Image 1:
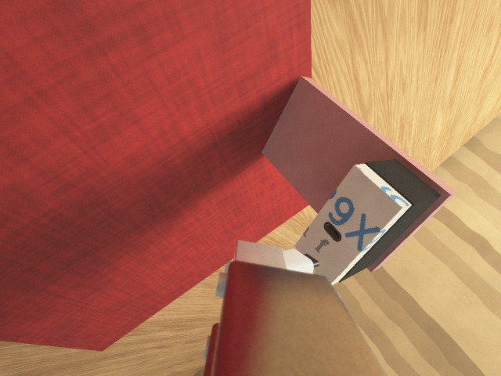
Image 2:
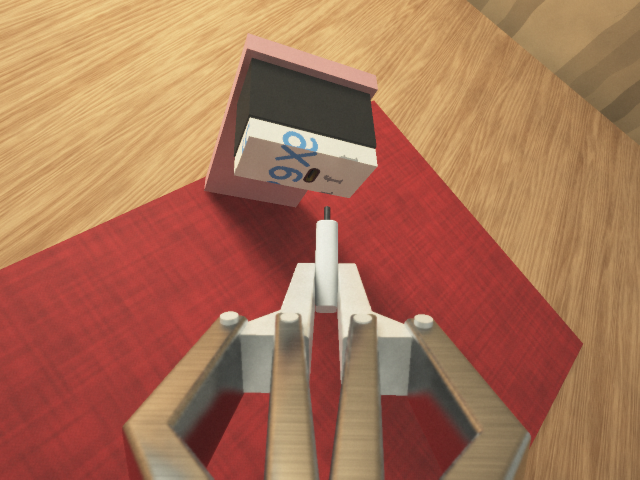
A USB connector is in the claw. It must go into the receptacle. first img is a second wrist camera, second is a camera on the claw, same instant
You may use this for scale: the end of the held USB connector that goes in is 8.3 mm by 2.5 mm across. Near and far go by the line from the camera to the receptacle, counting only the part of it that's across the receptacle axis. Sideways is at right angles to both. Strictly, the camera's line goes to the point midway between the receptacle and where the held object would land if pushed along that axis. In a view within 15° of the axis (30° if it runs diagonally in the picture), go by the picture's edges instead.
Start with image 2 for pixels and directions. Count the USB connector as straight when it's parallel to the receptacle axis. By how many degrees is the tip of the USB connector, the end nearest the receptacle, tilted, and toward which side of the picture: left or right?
3° to the right
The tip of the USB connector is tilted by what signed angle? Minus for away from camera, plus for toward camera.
+5°
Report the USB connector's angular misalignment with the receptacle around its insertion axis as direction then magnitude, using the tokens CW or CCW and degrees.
CCW 24
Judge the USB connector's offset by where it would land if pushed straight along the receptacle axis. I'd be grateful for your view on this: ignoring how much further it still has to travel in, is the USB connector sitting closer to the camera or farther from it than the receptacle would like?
closer
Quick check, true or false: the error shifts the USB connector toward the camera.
True
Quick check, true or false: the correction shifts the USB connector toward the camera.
False
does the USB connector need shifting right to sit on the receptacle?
no
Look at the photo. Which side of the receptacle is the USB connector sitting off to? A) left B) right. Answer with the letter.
B
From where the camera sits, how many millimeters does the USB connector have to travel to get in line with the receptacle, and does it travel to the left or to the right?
6 mm, to the left
